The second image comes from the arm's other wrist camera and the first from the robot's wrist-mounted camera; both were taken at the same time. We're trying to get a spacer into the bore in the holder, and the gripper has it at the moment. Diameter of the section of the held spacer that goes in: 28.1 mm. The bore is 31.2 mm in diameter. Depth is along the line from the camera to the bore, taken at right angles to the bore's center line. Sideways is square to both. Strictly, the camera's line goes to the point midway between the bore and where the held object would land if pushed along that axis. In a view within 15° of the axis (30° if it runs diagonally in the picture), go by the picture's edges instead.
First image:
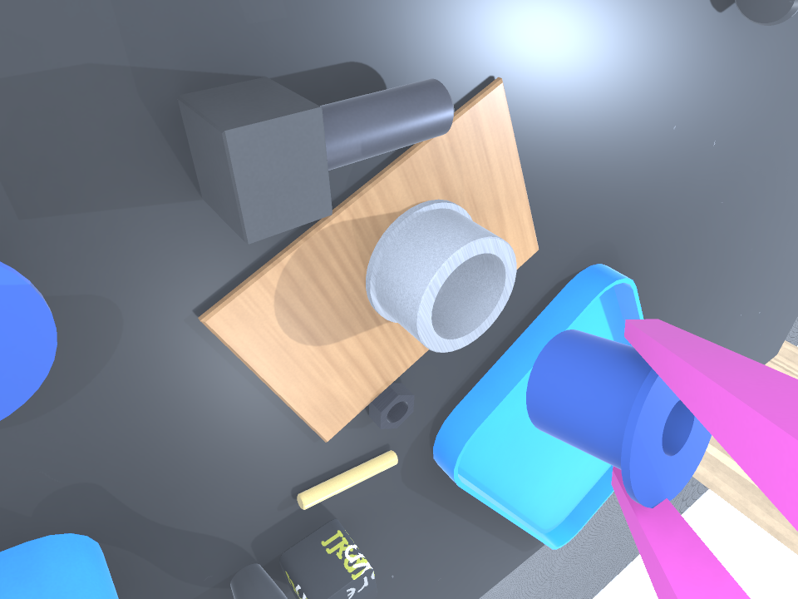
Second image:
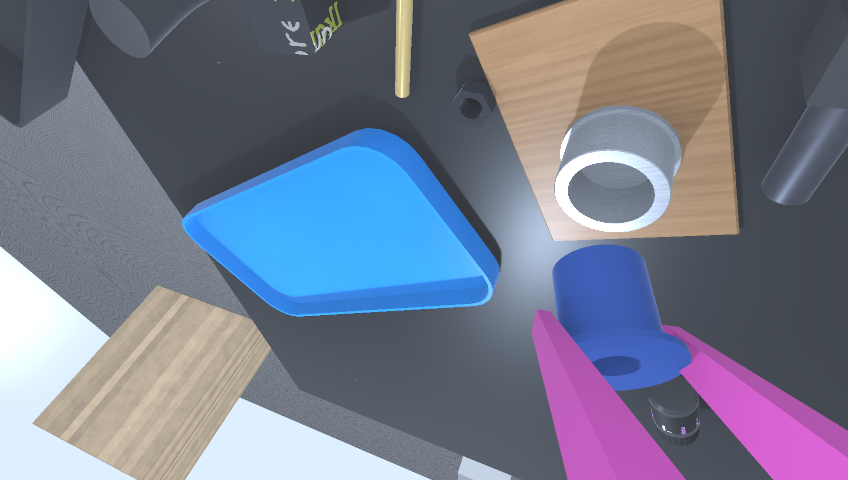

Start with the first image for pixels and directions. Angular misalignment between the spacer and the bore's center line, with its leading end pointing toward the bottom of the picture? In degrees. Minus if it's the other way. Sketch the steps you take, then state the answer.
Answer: Leading end at (561, 381)
30 mm back along its center line: (671, 423)
If it were straight, that would be at (662, 456)
The difference has a component of 31.7 px toward the top of the picture
At about 4.42 px/mm, that's 31.7 / 4.42 = 7.2 mm
Its tail end leans asin(7.2 / 30) = 14° that way, so its leading end points toward the bottom of the picture
=> 14

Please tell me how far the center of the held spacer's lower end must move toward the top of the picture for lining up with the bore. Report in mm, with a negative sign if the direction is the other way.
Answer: 3.5

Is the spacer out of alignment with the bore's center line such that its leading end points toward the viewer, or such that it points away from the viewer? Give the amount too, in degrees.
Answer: 12° away

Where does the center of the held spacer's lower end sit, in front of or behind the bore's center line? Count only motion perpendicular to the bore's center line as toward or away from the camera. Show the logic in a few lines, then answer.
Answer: The first image: leading end at (561, 381), bore at (470, 297)
The second image: leading end at (597, 271), bore at (609, 194)
Let g be the gap along the axis, d the offset away from the first image's camera, and s the offset downward in the first image
s ≈ 3.5 mm
In the first image it looks 32.4 mm out along the axis: 0.82 g + 0.57 d - 0.01 s = 32.4
In the second image it looks 1.4 mm across the axis (right is positive): -0.77 d - 0.63 s = 1.4
Solving: g = 42.8 mm, d = -4.7 mm
=> In front
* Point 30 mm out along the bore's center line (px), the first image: (540, 349)
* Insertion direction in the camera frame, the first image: [-0.60, -0.48, 0.64]
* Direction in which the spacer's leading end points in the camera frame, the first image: [-0.61, -0.20, 0.77]
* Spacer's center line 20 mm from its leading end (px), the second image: (608, 327)
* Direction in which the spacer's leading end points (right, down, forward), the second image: [0.07, -0.79, 0.61]
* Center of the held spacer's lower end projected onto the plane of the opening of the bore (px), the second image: (616, 183)
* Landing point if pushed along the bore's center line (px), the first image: (456, 301)
